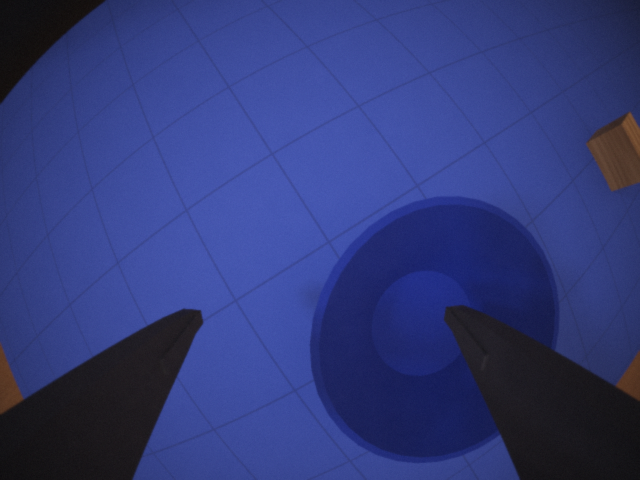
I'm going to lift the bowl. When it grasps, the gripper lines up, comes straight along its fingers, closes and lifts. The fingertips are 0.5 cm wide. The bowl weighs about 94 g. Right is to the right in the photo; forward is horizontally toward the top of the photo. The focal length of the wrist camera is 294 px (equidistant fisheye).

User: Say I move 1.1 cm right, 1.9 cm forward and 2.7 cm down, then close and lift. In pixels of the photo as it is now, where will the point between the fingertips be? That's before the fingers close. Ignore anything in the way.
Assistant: [350, 264]

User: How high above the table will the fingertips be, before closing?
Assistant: 3.2 cm

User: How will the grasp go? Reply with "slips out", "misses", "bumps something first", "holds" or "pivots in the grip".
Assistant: pivots in the grip

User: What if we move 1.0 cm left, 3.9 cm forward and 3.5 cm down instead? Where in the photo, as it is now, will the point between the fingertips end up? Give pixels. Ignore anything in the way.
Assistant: [301, 220]

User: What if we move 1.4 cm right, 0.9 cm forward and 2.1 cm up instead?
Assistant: [378, 299]

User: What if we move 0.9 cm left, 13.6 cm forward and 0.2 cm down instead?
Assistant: [303, 11]

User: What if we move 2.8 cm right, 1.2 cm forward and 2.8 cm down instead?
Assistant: [389, 280]

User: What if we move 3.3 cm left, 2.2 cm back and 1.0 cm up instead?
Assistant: [220, 387]
